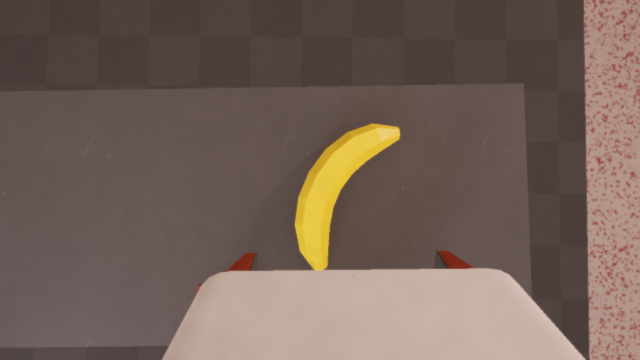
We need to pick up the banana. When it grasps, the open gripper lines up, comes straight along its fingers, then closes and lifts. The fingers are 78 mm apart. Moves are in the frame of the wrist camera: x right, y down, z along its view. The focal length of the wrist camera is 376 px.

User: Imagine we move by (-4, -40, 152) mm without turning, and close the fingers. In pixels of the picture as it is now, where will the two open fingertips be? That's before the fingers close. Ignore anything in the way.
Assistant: (282, 177) and (374, 176)

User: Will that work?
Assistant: Yes.
